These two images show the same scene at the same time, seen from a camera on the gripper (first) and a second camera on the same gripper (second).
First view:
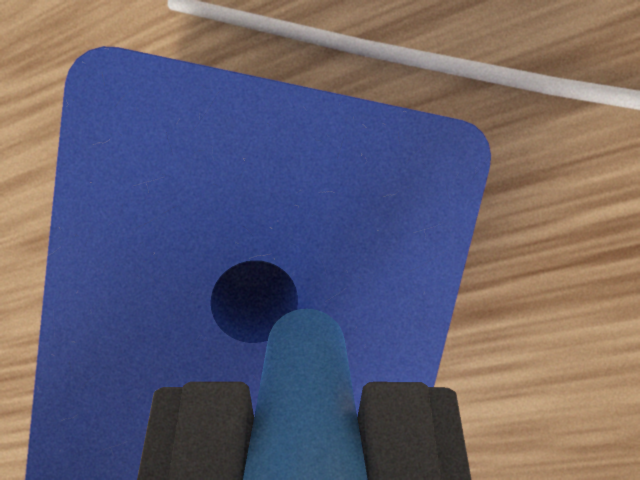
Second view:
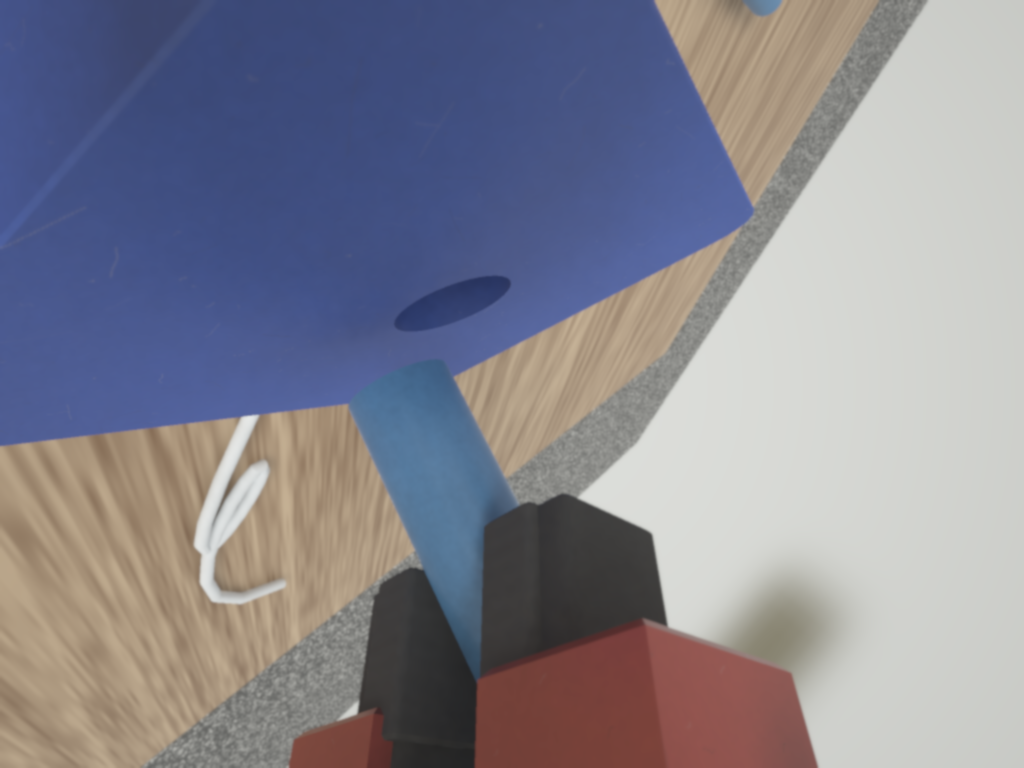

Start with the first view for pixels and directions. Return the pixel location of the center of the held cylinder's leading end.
(306, 345)

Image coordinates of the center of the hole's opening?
(254, 302)

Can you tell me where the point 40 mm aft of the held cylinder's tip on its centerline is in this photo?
(305, 462)

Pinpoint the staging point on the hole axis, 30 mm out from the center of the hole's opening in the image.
(262, 363)

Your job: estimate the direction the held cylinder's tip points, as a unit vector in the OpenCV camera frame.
[-0.02, -0.22, 0.98]

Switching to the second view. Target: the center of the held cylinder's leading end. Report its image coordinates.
(398, 386)

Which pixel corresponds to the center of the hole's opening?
(453, 305)

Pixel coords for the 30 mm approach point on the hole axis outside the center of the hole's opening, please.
(526, 491)

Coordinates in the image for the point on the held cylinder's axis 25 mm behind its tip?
(473, 537)

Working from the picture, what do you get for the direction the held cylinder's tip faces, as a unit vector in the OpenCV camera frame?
[-0.46, -0.86, 0.20]

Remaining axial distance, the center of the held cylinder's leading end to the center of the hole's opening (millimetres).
8.4 mm

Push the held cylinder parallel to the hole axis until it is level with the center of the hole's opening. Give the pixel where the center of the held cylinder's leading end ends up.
(379, 336)

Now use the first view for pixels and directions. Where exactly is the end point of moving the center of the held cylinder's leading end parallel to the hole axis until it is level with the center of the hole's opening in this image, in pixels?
(301, 329)

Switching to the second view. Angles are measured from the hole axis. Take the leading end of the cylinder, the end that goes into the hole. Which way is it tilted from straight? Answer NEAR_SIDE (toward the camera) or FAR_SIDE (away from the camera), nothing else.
FAR_SIDE

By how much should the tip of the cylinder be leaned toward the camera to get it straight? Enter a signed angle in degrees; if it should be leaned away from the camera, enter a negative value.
5°

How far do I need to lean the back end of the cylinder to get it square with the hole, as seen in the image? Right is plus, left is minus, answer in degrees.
-6°

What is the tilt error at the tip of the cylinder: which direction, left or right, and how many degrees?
Left, 6°

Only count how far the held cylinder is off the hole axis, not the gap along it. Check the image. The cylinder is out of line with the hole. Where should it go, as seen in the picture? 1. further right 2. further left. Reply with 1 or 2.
1

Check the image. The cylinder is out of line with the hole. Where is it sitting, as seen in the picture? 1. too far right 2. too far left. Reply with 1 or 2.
2

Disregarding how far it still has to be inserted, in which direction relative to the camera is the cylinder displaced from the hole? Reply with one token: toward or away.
away

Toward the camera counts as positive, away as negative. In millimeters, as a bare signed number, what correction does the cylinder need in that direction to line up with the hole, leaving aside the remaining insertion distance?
2.1

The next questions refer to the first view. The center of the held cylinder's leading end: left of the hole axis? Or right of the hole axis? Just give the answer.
Right
